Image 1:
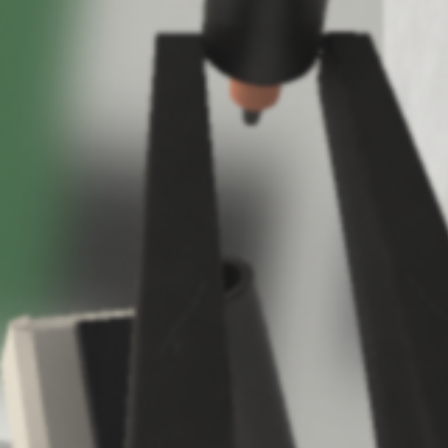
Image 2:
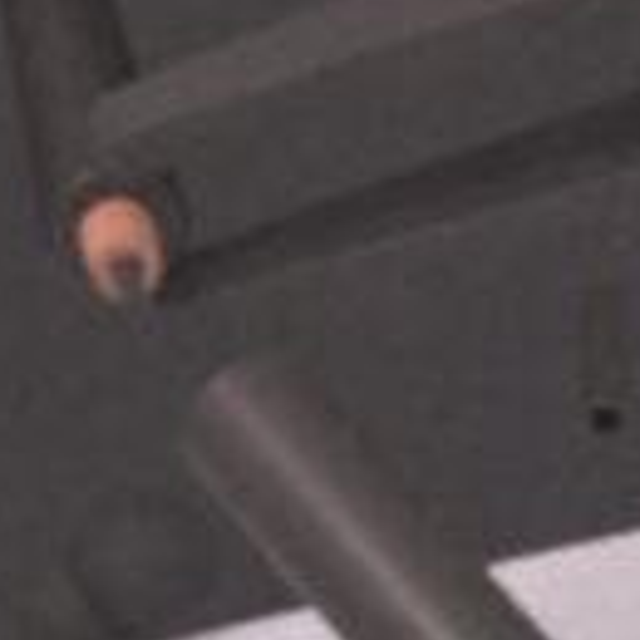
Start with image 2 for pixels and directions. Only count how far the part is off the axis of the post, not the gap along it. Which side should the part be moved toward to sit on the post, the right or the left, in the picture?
left

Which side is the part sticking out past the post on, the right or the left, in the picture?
right

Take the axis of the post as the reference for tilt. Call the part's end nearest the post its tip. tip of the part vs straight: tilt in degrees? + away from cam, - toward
-16°

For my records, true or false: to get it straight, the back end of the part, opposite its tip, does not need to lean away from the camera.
True

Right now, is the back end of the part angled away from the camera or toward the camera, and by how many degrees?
Away from the camera, 16 degrees

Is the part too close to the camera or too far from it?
Too close

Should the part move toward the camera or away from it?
away

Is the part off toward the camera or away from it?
toward

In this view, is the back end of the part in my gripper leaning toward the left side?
No
